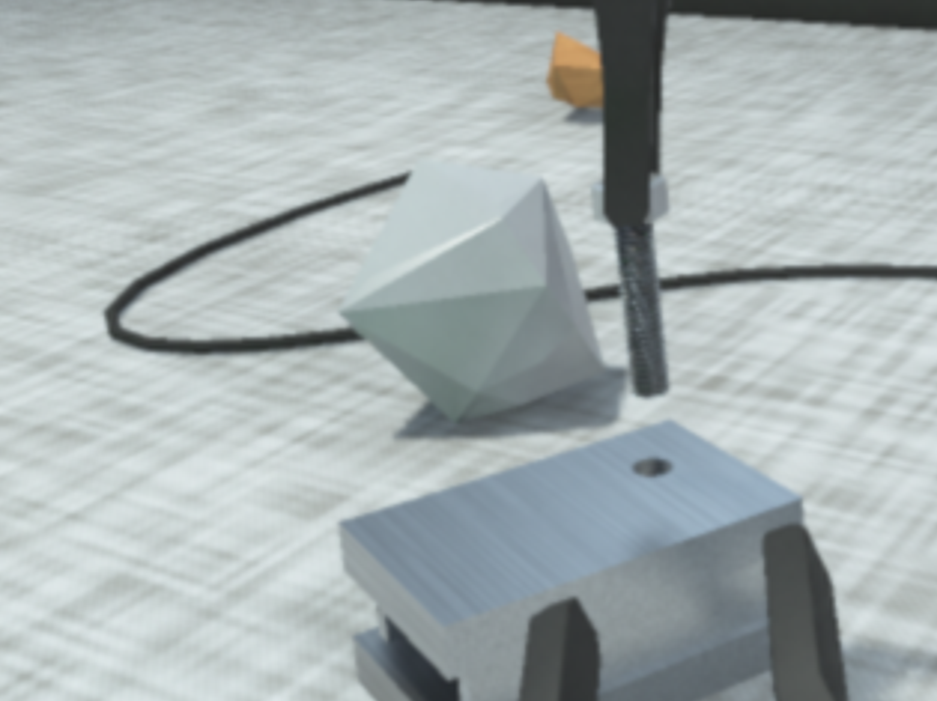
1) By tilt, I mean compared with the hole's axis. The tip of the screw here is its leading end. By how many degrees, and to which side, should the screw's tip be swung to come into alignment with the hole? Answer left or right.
3.3 degrees, left
